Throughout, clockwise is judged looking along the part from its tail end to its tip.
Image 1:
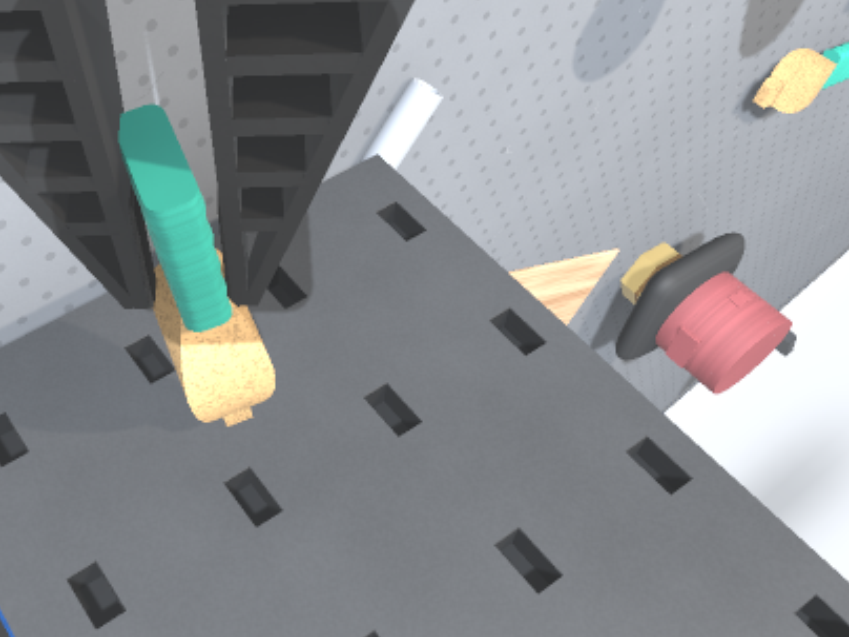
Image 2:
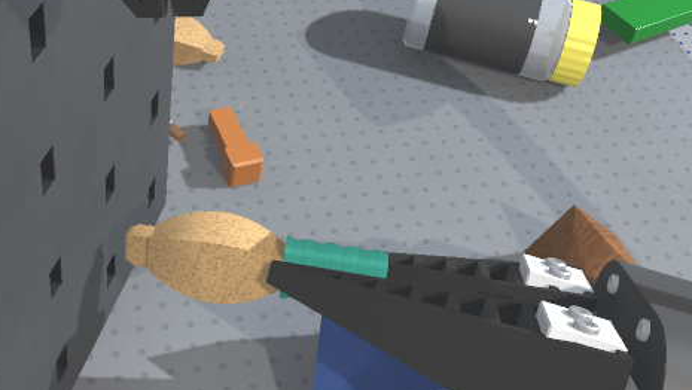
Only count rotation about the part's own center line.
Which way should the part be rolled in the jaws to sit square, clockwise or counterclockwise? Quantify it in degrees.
clockwise, 20 degrees
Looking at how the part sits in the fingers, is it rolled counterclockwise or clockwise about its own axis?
counterclockwise
